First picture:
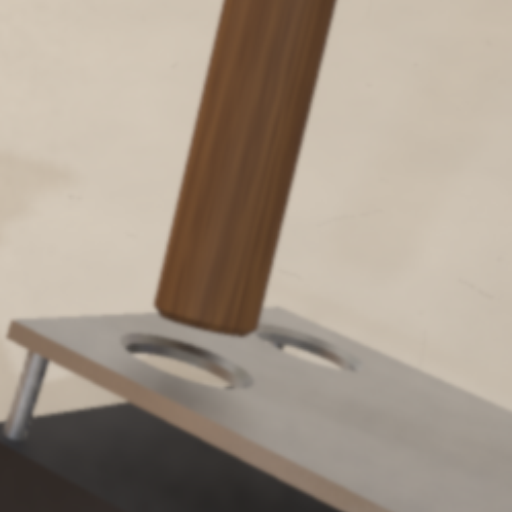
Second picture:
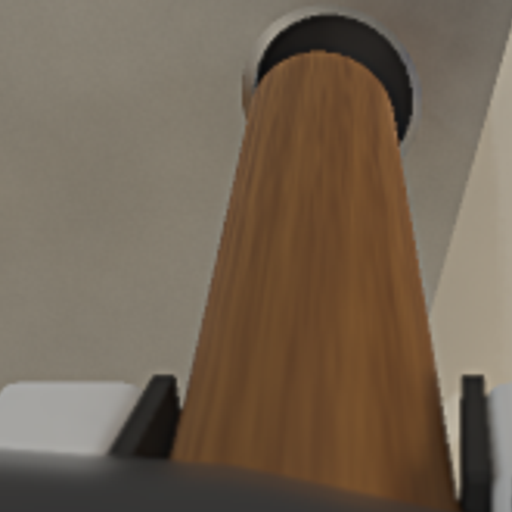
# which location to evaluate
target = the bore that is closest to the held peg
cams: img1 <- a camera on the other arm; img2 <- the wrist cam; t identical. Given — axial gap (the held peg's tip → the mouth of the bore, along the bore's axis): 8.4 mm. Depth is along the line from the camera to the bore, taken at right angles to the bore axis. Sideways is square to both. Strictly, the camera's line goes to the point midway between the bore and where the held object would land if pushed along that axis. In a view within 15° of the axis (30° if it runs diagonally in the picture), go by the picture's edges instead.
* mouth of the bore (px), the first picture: (187, 360)
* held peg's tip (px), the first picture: (203, 325)
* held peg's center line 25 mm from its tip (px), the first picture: (229, 214)
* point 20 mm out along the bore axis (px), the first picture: (215, 276)
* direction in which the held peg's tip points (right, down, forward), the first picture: [-0.23, 0.96, 0.13]
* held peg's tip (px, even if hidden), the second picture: (322, 121)
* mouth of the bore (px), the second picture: (332, 102)
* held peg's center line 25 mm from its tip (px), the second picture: (321, 182)
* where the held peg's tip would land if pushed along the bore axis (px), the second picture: (328, 109)
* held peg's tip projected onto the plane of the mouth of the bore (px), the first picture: (191, 360)
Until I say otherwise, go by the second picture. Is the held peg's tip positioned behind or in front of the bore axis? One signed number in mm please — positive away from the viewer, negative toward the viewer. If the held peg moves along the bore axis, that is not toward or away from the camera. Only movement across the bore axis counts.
1
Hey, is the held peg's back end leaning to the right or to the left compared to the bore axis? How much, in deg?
8.5° right
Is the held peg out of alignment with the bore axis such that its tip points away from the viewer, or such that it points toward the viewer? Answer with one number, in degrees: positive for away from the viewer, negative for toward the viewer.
-1.1
